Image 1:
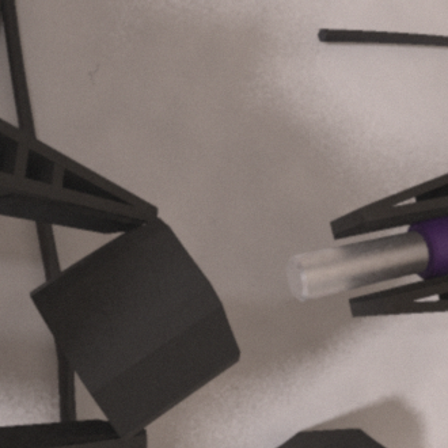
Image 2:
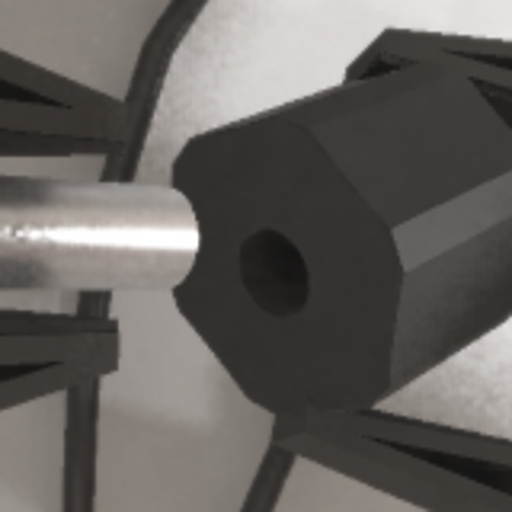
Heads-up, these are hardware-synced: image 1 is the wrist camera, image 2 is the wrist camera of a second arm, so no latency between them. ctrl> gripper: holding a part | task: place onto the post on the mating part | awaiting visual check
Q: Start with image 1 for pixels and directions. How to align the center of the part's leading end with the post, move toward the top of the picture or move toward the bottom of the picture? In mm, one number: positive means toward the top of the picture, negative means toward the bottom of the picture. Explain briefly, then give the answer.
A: Leading end at [191, 288], post at [294, 279]
Gap along the axis ≈ 16.1 mm
Pushed straight on, it lands at [283, 266]
Its miss has a component of 15.1 px toward the top of the picture
Scale that way ≈ 6.06 px/mm
Offset = 15.1 / 6.06 = 2.5 mm
=> -2.5

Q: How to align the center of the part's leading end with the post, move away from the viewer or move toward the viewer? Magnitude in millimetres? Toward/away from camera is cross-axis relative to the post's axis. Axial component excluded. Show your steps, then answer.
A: Image 1: leading end at [191, 288], post at [294, 279]
Image 2: leading end at [273, 273], post at [168, 238]
Let g be the gap along the axis, d the offset away from image 1's camera, and s the offset downward in image 1
s ≈ -2.5 mm
In image 1 it looks 16.5 mm out along the axis: 0.94 g + 0.35 d = 16.5
In image 2 it looks 9.1 mm out along the axis: 0.73 g - 0.69 d - 0.03 s = 9.1
Solving: g = 16.1 mm, d = 3.9 mm
=> toward, 3.9 mm

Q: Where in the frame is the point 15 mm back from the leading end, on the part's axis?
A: [112, 339]

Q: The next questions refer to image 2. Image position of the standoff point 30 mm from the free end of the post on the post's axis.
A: [409, 246]

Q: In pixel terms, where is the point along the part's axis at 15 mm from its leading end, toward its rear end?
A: [379, 222]

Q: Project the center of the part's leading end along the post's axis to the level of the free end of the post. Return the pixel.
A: [133, 272]
